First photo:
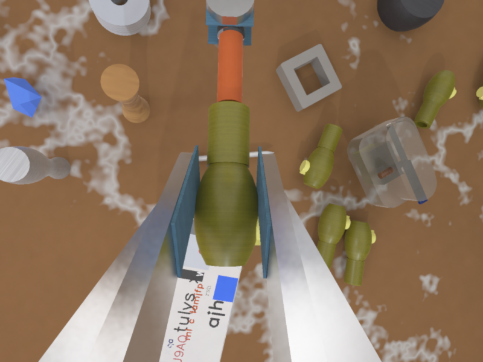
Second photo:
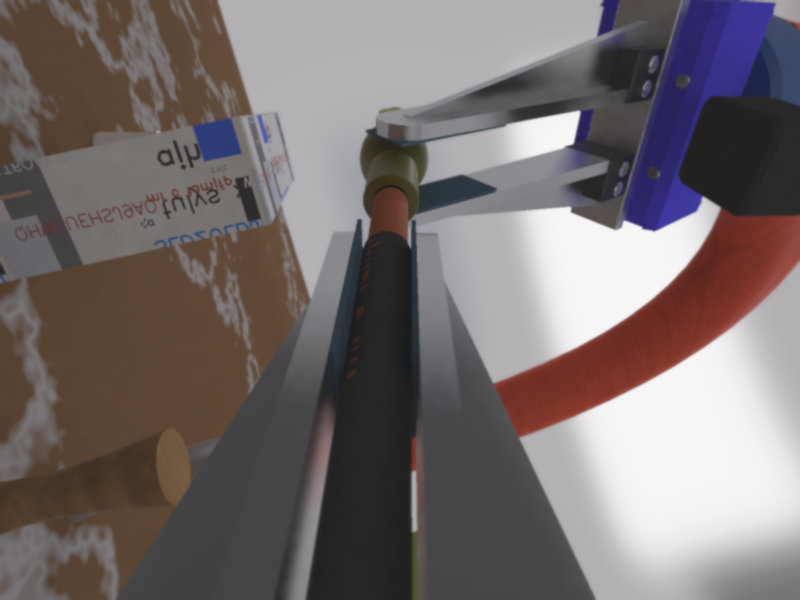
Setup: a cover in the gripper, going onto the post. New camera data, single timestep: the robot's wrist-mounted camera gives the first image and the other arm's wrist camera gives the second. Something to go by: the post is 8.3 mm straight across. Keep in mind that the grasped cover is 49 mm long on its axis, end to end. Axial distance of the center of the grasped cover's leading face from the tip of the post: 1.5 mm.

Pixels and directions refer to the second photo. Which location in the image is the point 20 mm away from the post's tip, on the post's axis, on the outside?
(392, 175)

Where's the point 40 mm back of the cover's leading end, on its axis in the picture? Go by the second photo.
(394, 152)

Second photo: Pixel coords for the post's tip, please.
(390, 204)

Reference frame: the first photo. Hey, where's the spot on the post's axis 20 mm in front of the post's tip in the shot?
(228, 164)

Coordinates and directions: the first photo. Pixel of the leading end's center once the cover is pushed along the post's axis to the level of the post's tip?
(229, 104)

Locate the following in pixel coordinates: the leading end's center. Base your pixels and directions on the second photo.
(390, 201)

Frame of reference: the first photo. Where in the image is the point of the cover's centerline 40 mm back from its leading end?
(226, 232)

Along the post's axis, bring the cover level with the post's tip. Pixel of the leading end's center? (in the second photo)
(390, 204)

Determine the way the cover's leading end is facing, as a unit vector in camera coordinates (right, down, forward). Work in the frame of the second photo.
[-0.02, 0.54, -0.84]

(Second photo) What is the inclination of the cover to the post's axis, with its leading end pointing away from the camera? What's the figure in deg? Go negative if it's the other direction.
0

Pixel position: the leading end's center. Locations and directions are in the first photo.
(229, 109)

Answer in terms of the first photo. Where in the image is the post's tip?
(229, 104)

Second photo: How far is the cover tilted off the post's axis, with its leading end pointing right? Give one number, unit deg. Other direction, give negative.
0

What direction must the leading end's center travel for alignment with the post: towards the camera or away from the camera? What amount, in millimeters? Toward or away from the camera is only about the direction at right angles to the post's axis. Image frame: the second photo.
0 mm
